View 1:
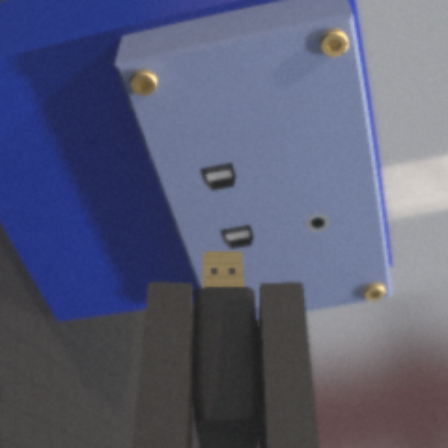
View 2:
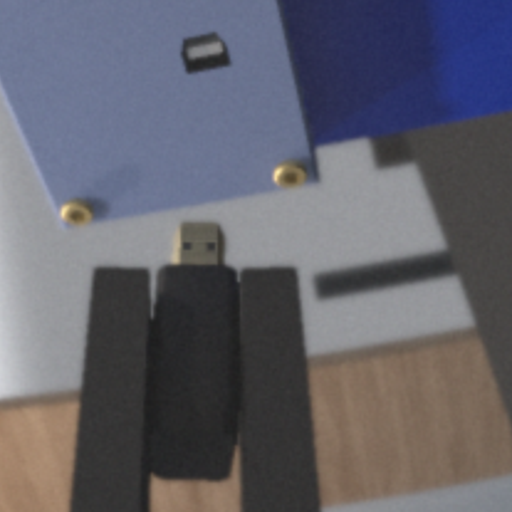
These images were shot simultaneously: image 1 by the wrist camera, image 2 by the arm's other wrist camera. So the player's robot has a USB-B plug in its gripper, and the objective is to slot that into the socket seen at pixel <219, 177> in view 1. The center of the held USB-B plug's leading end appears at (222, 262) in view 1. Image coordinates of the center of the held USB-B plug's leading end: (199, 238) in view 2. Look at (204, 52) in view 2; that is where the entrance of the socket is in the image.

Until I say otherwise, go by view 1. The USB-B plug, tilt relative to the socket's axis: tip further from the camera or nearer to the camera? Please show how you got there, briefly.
If it were straight, the USB-B plug would be seen about 45° from end-on
It's seen about 47° from end-on
Its rear end leans 47 - 45 = 2° further from the camera, so its tip points nearer to the camera
Final answer: Nearer
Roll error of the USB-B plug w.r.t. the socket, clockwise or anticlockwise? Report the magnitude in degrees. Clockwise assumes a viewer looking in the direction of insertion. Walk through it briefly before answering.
Across its tip, its midline runs from (203, 263) to (242, 262)
Matched to the socket, that would run from (203, 266) to (241, 259)
So it's rolled about 14° clockwise
Final answer: 14° clockwise
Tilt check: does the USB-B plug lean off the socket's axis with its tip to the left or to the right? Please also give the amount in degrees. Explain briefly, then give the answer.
Tip at (222, 262)
30 mm back along its center line: (226, 385)
If it were straight, that would be at (221, 382)
The difference has a component of 4.8 px to the right
At about 5.66 px/mm, that's 4.8 / 5.66 = 0.8 mm
Its rear end leans asin(0.8 / 30) = 2° that way, so its tip points to the left
Final answer: 2° left
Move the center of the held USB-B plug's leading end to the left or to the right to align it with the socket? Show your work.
Tip at (222, 262), socket at (219, 177)
Gap along the axis ≈ 39.1 mm
Pushed straight in, it lands at (223, 150)
Its miss has a component of 3.5 px to the right
Scale that way ≈ 3.99 px/mm
Offset = 3.5 / 3.99 = 0.9 mm
Final answer: Left
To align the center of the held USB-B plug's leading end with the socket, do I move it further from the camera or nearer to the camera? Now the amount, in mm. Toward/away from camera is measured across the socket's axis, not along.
8.3 mm further
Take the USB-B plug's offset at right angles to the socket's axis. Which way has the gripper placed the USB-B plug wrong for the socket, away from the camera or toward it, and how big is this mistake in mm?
Toward the camera, 8.3 mm.
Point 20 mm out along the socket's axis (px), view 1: (218, 230)
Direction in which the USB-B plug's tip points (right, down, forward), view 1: [-0.03, -0.63, 0.78]
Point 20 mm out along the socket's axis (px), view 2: (205, 120)
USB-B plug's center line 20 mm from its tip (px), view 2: (196, 335)
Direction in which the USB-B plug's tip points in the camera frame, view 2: [0.03, -0.58, 0.81]
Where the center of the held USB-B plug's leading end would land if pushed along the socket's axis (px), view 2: (199, 90)
